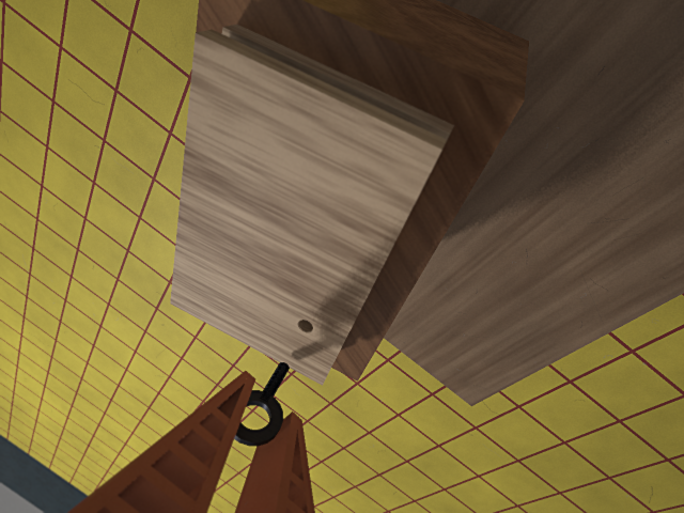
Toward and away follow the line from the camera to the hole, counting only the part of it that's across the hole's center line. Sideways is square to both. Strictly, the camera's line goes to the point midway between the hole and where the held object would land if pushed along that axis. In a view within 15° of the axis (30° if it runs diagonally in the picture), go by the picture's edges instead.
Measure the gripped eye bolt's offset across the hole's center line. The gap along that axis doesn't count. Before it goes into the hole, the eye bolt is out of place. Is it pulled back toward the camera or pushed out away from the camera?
Pushed out
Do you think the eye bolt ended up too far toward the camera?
No
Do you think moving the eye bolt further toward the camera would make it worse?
No
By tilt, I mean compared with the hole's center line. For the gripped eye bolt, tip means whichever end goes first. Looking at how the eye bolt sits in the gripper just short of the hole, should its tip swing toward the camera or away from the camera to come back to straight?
Its tip should swing 3° toward the camera.
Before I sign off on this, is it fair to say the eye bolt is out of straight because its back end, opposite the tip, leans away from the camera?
No
